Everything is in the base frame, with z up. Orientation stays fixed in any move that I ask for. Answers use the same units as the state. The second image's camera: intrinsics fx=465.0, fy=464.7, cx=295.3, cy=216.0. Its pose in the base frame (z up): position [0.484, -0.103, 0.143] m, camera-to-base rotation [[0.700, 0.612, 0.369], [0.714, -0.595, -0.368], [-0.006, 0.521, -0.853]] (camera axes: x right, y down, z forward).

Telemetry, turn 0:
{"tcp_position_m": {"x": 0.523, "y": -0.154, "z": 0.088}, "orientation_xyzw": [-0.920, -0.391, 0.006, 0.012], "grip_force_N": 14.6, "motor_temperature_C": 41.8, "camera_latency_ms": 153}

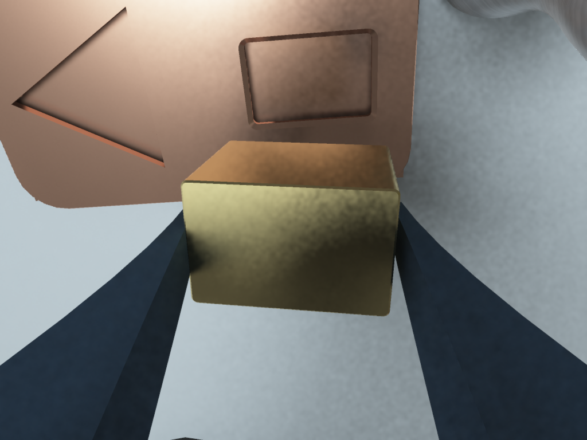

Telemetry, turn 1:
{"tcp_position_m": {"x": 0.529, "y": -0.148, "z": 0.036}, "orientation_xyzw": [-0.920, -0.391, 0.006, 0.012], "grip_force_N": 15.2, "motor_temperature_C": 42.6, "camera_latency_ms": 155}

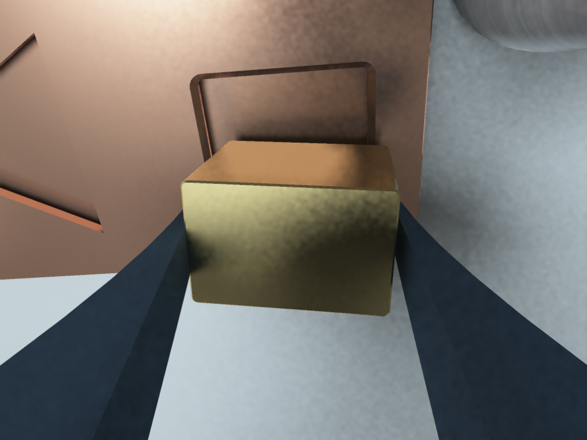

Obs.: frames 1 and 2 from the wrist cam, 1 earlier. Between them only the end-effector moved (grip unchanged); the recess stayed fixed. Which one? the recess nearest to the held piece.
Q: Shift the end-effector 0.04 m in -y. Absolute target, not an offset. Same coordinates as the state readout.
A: {"x": 0.529, "y": -0.188, "z": 0.036}
